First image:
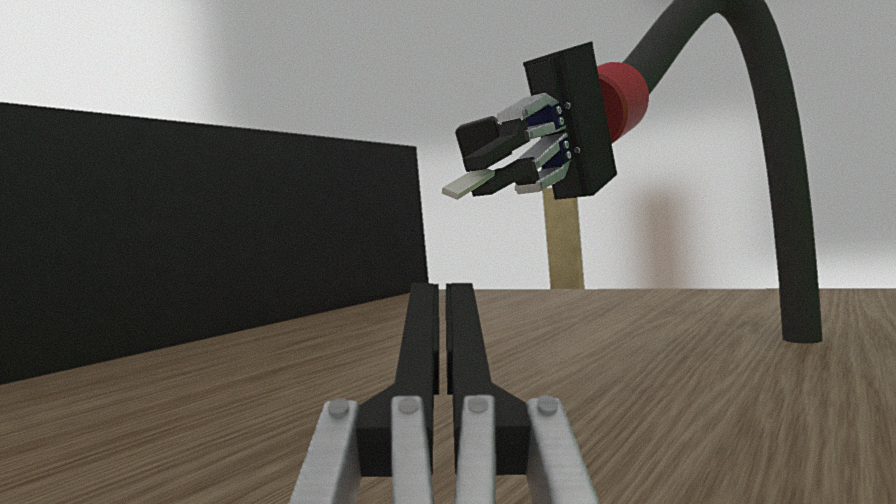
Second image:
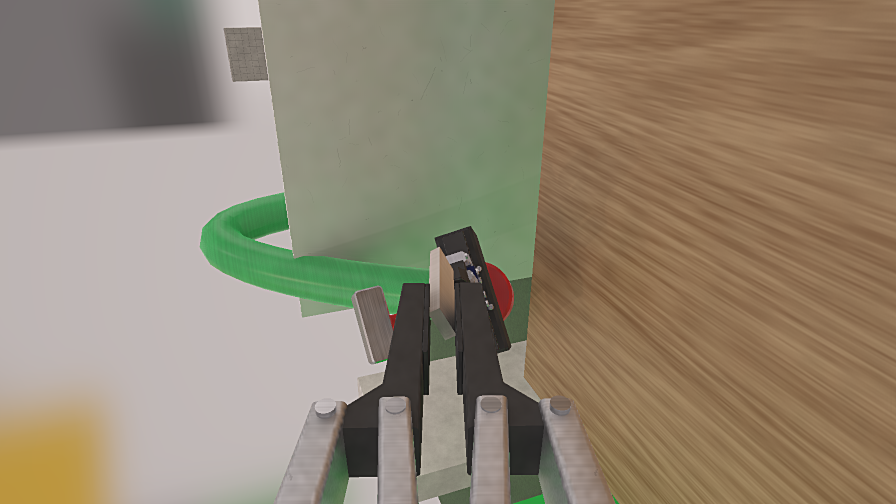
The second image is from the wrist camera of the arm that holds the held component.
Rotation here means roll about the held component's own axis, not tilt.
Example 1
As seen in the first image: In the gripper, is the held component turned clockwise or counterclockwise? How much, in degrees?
clockwise, 28.1°
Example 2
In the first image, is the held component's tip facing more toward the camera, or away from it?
toward
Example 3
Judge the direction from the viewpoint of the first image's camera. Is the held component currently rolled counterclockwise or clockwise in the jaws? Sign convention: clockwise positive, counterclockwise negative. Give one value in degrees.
28.1
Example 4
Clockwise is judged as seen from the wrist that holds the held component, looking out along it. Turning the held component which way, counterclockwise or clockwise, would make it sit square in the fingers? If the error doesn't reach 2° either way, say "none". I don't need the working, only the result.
clockwise
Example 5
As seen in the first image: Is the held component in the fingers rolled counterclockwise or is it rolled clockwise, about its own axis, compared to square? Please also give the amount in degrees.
clockwise, 28.1°
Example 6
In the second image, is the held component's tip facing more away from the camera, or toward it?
away
